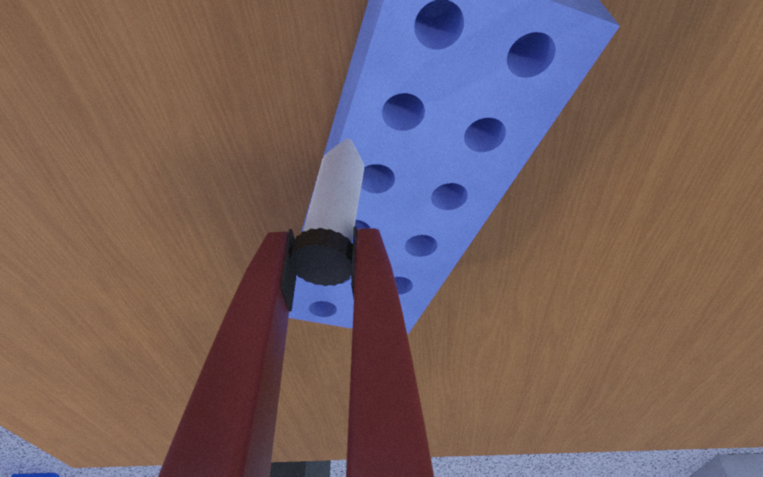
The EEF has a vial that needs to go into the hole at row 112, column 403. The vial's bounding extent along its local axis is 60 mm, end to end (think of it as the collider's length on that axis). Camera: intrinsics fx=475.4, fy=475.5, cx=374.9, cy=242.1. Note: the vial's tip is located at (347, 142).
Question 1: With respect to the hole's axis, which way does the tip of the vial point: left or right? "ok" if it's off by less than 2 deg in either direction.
Right
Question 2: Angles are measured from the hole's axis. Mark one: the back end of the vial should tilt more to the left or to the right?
right
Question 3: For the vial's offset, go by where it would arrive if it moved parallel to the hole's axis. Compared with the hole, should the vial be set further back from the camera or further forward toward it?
Further forward
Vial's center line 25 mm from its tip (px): (338, 187)
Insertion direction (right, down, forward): [0.00, -0.74, 0.67]
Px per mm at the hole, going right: 2.7
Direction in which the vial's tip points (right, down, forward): [0.09, -0.74, 0.67]
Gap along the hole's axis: 9 mm
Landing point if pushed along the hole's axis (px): (348, 129)
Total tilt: 5 deg
